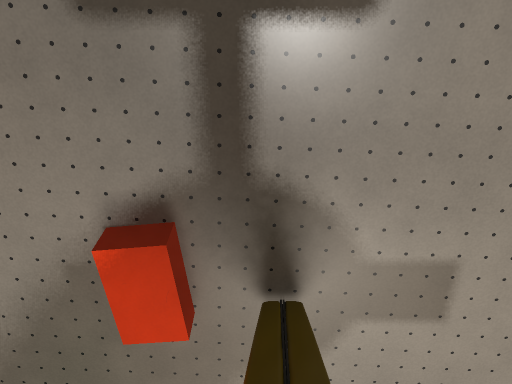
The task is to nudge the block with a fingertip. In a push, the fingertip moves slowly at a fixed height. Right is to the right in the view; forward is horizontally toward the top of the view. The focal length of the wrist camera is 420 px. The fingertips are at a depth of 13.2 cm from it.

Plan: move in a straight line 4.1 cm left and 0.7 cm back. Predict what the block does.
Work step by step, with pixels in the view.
The push goes from (282, 308) to (155, 322).
In the view, it goes mostly left.
The center of mass is at (148, 284).
The push's line passes below the center of mass.
Pushing left, below the center of mass, turns it clockwise.
Answer: It slides, and turns clockwise by about 40° (seen from above).

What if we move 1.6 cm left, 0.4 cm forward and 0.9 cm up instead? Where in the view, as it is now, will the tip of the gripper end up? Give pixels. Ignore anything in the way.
(229, 319)

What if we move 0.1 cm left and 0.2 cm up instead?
(277, 314)
